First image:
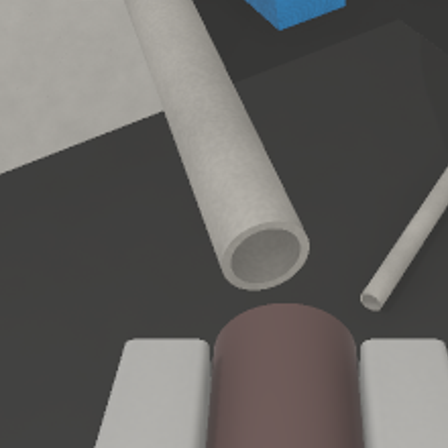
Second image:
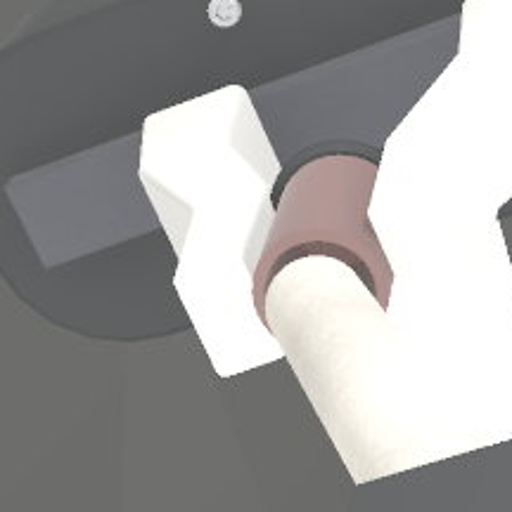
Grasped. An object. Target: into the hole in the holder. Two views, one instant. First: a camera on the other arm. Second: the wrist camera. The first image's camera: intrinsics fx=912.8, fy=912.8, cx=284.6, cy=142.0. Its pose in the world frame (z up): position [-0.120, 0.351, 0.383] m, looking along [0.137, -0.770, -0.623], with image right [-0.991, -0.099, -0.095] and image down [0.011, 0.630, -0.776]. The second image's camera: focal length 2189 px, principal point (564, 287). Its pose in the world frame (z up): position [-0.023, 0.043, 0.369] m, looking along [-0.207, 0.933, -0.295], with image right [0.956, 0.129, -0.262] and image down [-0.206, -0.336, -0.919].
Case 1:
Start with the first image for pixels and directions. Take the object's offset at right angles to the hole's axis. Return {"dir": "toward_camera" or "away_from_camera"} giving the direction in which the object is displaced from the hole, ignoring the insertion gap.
{"dir": "toward_camera"}

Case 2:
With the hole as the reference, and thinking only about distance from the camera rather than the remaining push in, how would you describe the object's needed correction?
Further from the camera

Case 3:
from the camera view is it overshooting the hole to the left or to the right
to the left

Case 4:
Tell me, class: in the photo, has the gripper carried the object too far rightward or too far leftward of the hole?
It has carried it too far leftward.

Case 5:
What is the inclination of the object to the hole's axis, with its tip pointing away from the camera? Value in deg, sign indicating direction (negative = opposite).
3

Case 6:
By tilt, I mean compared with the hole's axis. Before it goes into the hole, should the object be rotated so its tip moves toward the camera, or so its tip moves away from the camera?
It should be rotated so its tip moves toward the camera.

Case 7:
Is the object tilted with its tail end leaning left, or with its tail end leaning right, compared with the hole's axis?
left

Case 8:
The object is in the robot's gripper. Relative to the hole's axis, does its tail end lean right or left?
left
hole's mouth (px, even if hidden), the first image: (285, 355)
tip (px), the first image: (266, 256)
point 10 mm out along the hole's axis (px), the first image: (285, 295)
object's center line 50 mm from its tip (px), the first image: (181, 56)
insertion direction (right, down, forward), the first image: [0.00, 0.56, -0.83]
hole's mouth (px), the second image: (320, 292)
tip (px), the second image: (315, 305)
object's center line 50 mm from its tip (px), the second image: (397, 429)
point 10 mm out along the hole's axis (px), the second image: (311, 326)
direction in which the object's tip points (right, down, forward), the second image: [-0.26, -0.22, 0.94]
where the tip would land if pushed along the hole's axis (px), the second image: (327, 261)
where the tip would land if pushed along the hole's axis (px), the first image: (264, 334)

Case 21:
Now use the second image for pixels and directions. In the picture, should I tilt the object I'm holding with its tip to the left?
No

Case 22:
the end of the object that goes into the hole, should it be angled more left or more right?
right

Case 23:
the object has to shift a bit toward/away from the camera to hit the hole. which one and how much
away, 4.2 mm

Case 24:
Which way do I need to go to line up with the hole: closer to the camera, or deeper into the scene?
Deeper into the scene.
